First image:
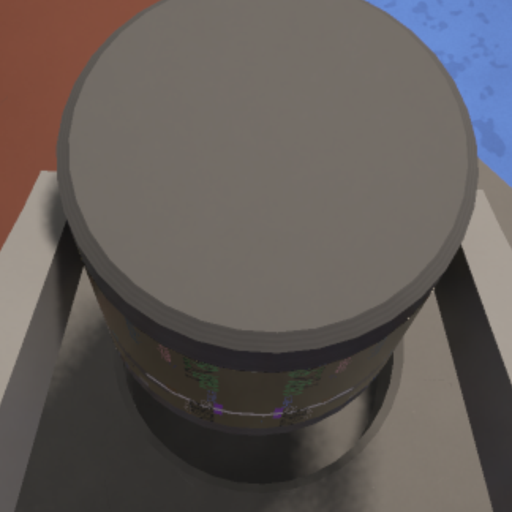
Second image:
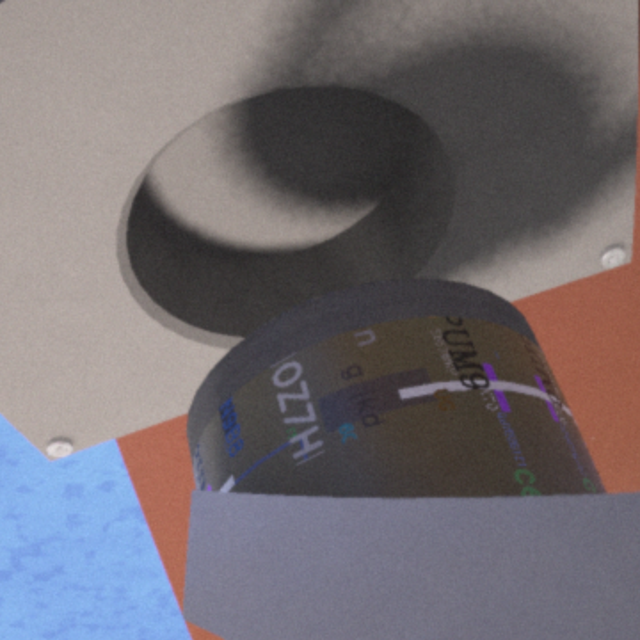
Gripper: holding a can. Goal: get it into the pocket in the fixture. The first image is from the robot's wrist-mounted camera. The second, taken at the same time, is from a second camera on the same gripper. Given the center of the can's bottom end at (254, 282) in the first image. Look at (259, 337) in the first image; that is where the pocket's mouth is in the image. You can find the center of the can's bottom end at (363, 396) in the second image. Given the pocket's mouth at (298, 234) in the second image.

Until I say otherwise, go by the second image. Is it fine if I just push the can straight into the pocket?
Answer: Yes. It's lined up and straight, so push it straight in.
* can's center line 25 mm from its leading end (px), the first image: (259, 233)
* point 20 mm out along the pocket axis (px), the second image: (324, 312)
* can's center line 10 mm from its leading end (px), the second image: (380, 448)
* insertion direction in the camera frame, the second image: [-0.18, -0.83, 0.53]
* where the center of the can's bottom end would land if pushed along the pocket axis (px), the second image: (309, 237)
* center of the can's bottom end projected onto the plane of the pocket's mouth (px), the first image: (248, 336)
